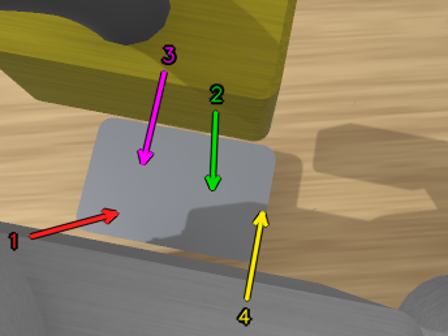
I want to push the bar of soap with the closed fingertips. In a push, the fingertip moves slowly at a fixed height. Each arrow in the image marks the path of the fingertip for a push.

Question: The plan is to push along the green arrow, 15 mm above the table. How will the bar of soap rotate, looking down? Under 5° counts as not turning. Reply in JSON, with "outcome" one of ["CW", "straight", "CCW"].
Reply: {"outcome": "CW"}
